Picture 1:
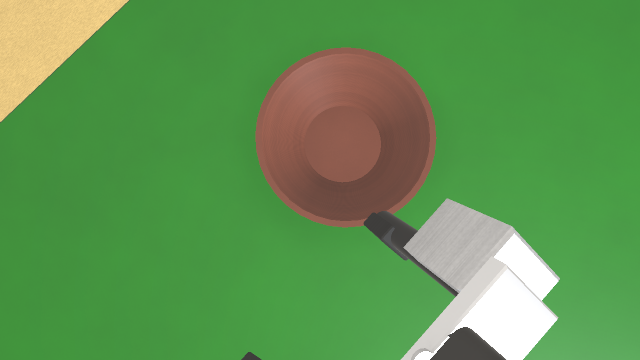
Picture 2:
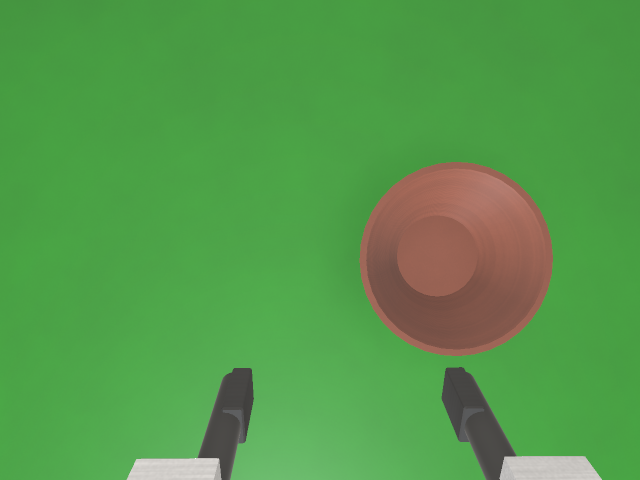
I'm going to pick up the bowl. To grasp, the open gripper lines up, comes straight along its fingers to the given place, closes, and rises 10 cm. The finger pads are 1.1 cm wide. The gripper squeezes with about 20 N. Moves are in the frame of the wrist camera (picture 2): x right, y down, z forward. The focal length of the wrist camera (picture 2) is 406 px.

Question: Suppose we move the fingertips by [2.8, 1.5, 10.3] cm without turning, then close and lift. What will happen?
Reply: The fingers miss it, and close on air.

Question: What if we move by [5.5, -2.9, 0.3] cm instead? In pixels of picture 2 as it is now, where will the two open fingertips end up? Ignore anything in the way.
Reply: [416, 294] and [601, 294]

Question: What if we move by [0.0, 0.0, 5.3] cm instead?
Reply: [272, 343] and [408, 342]

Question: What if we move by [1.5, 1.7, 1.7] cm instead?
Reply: [301, 412] and [469, 411]

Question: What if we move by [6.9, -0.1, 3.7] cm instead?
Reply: [431, 349] and [579, 349]
